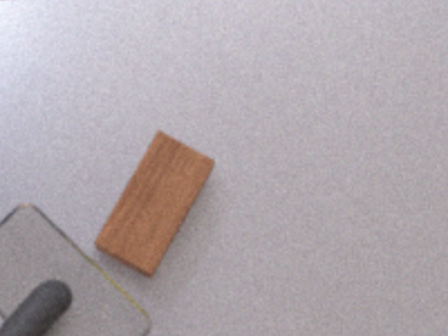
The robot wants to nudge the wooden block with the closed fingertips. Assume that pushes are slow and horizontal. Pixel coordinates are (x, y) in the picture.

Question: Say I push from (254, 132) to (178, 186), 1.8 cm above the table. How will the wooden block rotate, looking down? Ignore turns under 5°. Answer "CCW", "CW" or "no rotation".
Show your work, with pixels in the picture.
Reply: In the picture, it goes mostly left.
The center of mass is at (154, 205).
The push's line passes through the center of mass.
Pushing left, through the center of mass, slides it with almost no turn.
Answer: no rotation
